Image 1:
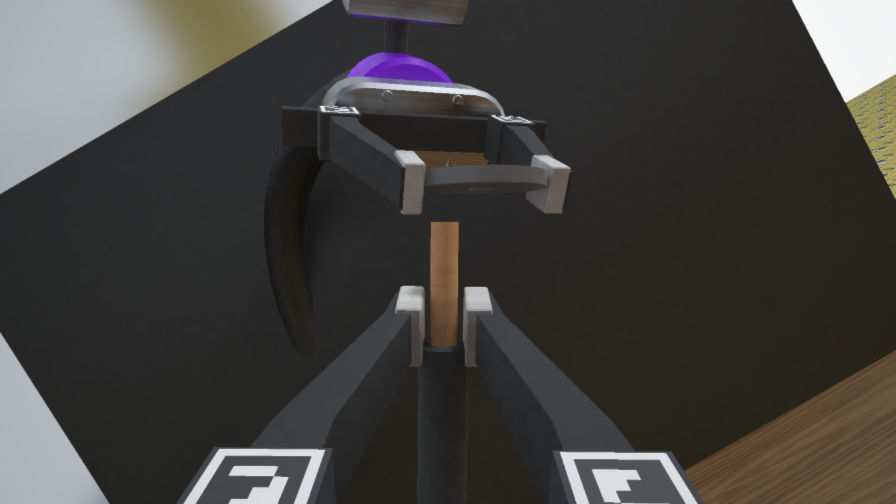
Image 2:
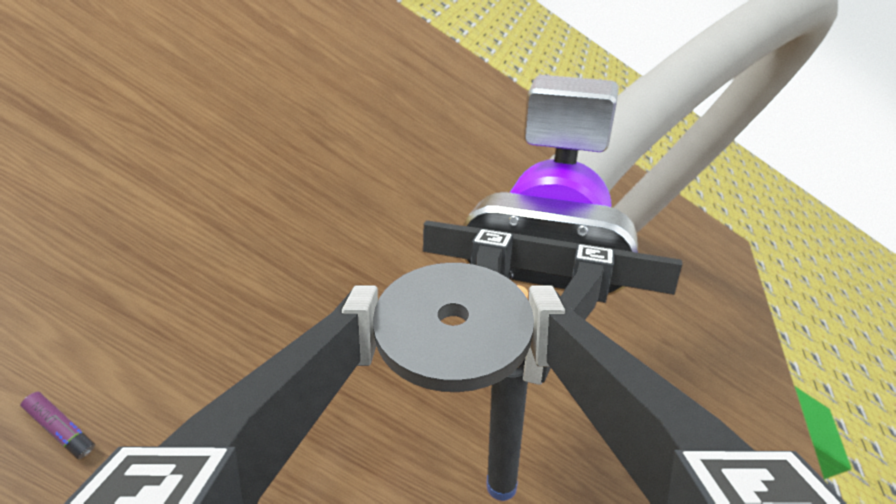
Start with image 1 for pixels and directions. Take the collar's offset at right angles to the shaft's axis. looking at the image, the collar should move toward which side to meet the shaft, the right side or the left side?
the left side
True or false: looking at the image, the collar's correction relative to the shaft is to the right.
False
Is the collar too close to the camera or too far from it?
Too far
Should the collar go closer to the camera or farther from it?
Closer
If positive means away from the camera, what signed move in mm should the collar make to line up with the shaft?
-32 mm
